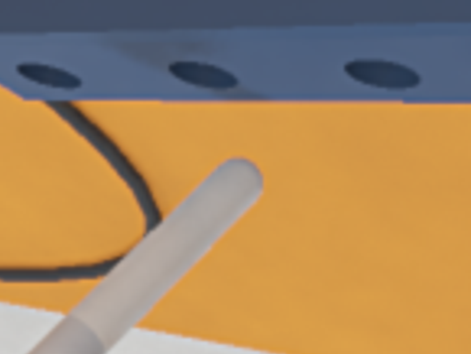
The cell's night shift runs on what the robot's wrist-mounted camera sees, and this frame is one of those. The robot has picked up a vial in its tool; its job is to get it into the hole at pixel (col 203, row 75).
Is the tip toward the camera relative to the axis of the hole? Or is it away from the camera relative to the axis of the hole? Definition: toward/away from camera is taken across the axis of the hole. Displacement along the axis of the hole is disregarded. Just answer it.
Away
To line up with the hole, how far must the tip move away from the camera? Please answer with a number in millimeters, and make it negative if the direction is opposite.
-11.0
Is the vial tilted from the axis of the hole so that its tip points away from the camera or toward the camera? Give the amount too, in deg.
Away, 19.3 degrees
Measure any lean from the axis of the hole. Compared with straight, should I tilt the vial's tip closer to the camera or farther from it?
Closer to the camera.
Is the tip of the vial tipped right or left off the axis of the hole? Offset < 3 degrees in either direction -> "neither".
Right
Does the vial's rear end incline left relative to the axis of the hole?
Yes
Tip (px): [253, 167]
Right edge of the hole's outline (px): [238, 82]
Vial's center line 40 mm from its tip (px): [95, 325]
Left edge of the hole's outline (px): [168, 68]
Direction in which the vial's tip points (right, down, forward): [0.61, -0.57, 0.55]
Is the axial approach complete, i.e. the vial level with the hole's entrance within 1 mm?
No
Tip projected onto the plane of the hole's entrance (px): [264, 109]
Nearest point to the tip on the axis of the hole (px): [190, 136]
